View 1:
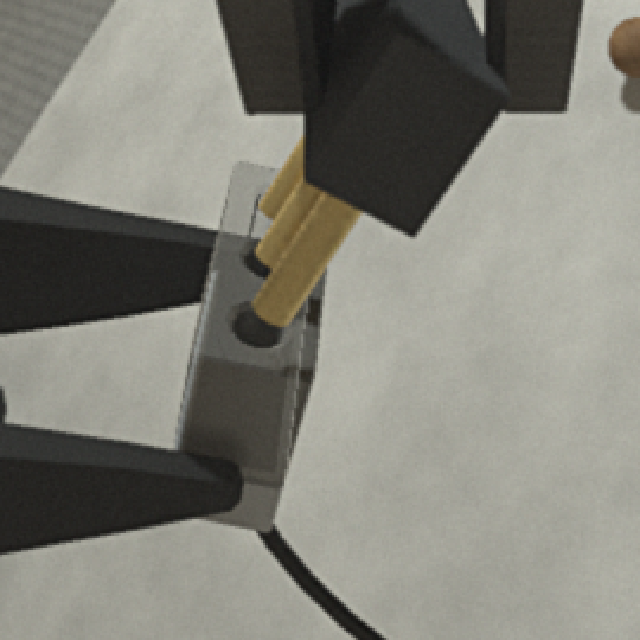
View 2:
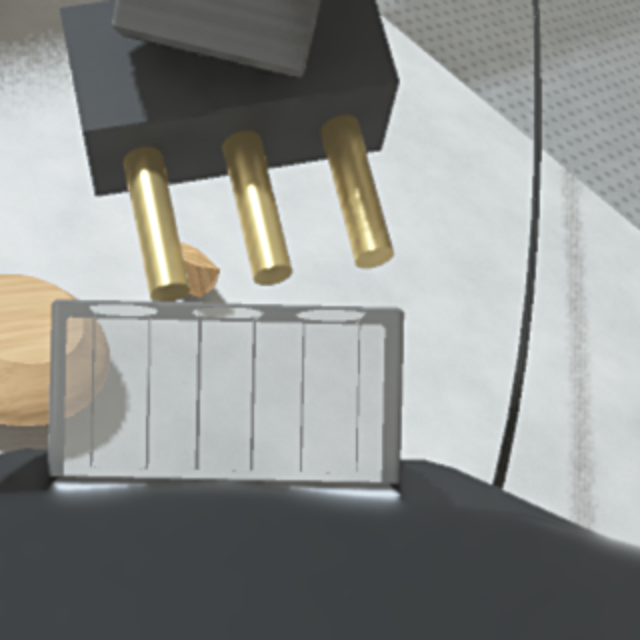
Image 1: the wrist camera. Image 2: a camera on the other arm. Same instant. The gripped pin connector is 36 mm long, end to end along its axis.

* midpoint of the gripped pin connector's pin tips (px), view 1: (272, 259)
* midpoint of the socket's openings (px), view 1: (271, 259)
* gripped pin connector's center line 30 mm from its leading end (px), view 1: (407, 52)
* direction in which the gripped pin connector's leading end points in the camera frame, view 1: [-0.55, 0.80, 0.23]
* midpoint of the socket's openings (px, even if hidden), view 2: (227, 312)
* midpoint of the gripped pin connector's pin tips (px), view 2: (273, 275)
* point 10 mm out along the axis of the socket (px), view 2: (229, 225)
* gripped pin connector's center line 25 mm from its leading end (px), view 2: (230, 95)
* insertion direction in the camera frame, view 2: [-0.02, 1.00, 0.01]
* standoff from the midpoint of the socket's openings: 4.4 mm
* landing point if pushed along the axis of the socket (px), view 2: (272, 314)
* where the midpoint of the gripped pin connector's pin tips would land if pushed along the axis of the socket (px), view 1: (266, 286)

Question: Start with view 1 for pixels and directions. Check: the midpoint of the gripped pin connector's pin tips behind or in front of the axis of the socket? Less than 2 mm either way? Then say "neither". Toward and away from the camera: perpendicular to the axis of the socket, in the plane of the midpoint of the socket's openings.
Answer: in front

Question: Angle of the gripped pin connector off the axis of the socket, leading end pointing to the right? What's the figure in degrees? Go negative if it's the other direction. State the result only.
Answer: -17

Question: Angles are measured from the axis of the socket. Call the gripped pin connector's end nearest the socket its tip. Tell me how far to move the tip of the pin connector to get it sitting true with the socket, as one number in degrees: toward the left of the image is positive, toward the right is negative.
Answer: -17°

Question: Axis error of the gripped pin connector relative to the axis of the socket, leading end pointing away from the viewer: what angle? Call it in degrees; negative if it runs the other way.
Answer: -13

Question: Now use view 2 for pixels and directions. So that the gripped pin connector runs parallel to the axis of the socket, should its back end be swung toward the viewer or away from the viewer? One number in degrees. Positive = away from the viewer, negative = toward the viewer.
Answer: -18

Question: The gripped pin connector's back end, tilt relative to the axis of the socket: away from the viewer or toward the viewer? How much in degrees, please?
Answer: away, 18°

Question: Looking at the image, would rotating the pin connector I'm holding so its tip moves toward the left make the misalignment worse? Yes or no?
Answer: No
